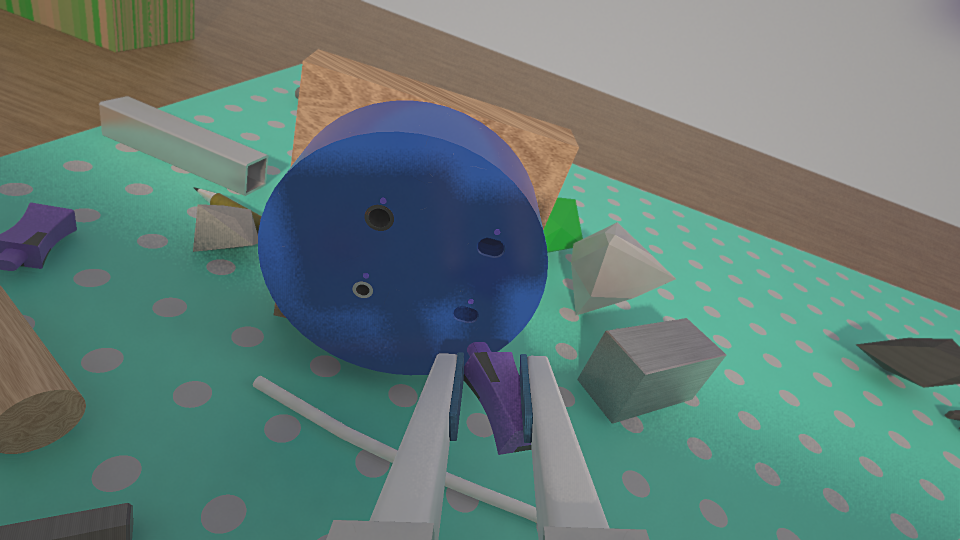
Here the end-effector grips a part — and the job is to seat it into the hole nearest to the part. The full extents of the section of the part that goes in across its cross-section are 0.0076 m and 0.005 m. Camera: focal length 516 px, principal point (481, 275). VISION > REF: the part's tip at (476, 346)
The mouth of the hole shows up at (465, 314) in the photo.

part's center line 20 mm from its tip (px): (503, 395)
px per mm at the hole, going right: 2.8
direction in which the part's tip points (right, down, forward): [-0.41, -0.65, 0.64]
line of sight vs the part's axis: 57°
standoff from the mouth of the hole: 0.0165 m
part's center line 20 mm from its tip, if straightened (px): (476, 392)
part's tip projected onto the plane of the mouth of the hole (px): (476, 315)

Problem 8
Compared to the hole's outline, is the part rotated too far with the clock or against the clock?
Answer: with

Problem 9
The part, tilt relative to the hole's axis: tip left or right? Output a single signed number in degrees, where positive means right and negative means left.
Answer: -24

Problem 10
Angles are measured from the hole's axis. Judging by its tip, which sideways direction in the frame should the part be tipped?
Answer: Right

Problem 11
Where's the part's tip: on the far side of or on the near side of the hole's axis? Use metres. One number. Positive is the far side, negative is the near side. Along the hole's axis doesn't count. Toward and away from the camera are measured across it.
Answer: 0.0004

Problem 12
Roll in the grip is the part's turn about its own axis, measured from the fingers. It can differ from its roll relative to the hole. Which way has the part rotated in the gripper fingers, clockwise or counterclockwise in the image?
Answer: Clockwise

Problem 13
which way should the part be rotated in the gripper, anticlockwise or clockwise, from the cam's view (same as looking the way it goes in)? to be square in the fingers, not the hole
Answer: anticlockwise

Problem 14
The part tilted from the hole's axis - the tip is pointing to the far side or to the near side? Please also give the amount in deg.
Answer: 11° to the near side
